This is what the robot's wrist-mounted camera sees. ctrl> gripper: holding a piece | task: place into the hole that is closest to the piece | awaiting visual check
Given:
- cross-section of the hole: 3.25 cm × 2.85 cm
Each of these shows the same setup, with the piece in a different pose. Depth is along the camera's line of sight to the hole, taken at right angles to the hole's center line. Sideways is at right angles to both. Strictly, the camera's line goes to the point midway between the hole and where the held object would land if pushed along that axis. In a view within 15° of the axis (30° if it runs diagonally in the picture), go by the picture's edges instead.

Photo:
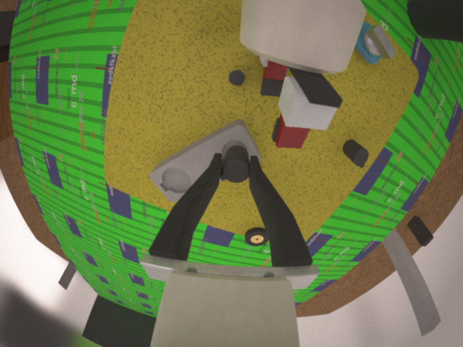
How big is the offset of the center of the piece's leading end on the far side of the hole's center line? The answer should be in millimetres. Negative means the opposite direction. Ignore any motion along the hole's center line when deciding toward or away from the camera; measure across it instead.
-1.3
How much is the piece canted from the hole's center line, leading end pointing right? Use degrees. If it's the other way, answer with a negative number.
0.0
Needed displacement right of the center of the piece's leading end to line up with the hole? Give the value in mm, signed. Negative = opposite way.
-2.3
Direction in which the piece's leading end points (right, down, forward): [0.04, -0.52, 0.85]

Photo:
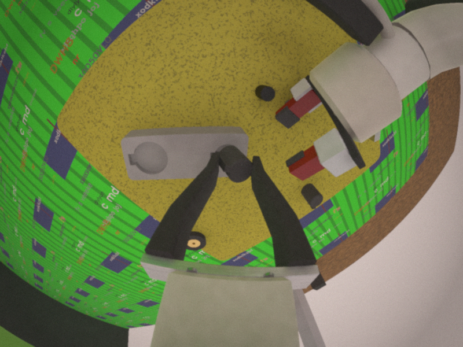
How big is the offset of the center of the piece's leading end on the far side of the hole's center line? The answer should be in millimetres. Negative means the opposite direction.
-4.1
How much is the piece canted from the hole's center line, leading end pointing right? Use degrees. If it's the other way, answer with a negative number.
-11.3
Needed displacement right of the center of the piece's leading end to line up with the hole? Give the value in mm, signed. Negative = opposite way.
-1.5
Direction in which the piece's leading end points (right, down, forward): [-0.37, -0.49, 0.79]

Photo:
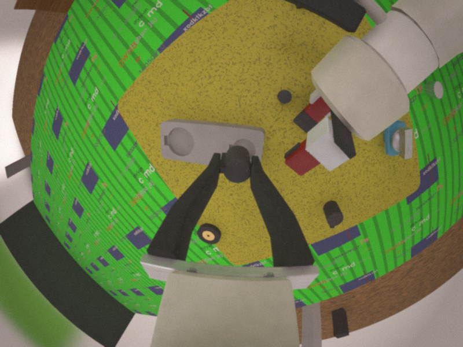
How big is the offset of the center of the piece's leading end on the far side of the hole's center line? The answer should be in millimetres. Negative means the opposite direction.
-1.6
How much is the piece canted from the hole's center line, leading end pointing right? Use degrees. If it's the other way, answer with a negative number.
-12.5
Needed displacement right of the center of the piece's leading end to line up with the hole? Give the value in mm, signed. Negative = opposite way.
2.6
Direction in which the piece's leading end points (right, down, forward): [0.04, -0.52, 0.85]

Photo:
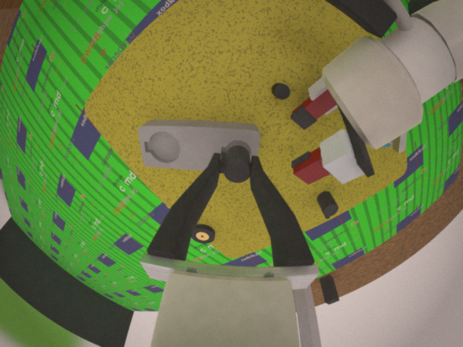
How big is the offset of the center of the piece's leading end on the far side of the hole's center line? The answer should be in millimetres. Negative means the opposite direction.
0.0
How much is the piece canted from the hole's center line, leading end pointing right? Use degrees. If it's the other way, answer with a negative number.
0.0
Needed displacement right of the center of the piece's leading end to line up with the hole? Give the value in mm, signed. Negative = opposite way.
0.0
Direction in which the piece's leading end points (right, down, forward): [0.04, -0.52, 0.85]

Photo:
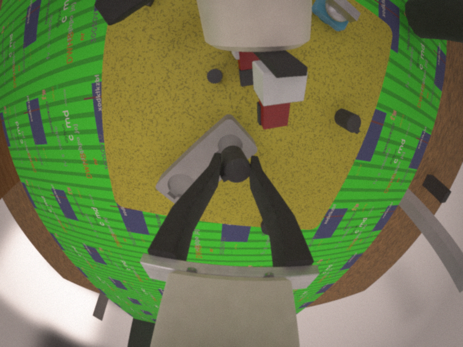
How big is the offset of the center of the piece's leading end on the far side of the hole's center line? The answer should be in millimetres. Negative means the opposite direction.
2.5
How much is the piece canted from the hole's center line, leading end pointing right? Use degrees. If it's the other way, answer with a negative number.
-8.4
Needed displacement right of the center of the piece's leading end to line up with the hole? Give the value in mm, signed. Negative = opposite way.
-1.0
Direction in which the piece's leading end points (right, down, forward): [-0.18, -0.50, 0.85]
